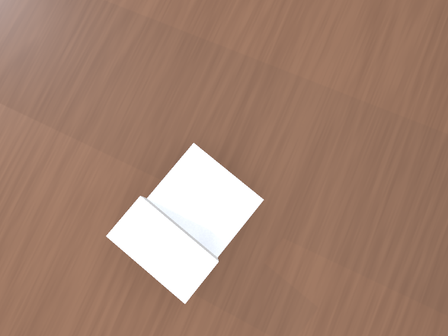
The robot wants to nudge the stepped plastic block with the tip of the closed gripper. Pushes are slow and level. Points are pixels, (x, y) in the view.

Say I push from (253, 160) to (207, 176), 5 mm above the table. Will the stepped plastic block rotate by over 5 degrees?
Yes.
